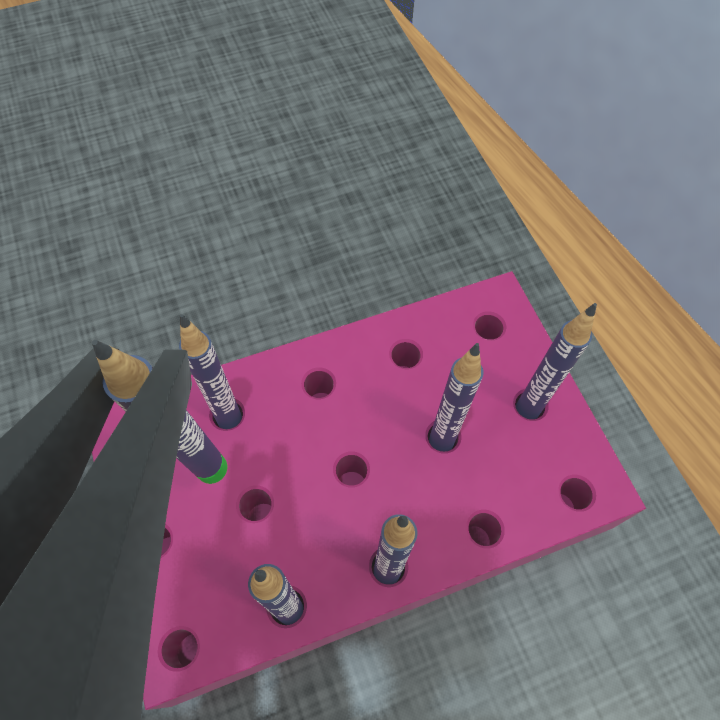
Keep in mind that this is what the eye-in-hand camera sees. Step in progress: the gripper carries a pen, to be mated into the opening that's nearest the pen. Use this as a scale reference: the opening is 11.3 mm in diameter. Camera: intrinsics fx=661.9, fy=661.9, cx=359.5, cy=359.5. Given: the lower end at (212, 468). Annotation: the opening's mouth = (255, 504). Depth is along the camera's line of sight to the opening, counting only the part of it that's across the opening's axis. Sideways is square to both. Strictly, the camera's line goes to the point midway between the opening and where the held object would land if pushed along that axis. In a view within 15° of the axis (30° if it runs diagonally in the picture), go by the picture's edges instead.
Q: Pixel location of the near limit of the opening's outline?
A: (263, 517)
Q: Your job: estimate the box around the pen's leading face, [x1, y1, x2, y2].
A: [199, 456, 224, 481]
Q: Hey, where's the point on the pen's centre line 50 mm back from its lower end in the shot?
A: (167, 421)
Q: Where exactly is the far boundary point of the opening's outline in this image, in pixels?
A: (246, 490)
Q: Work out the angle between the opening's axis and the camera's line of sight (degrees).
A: 16°
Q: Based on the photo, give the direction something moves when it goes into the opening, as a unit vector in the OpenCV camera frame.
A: [-0.01, 0.44, 0.90]
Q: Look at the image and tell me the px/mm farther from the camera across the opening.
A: 2.8
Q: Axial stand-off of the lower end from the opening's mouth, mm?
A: 39 mm
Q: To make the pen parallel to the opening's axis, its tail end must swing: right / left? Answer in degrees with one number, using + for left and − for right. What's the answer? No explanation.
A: -3
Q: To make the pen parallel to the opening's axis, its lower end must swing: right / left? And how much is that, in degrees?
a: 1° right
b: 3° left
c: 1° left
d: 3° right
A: b
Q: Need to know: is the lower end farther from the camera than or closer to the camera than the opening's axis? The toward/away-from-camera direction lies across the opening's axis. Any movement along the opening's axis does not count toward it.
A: Farther
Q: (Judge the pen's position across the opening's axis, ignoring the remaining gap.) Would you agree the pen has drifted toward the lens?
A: No
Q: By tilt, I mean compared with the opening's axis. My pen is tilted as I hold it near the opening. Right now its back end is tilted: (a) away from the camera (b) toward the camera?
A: b
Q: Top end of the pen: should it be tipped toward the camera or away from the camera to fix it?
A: away
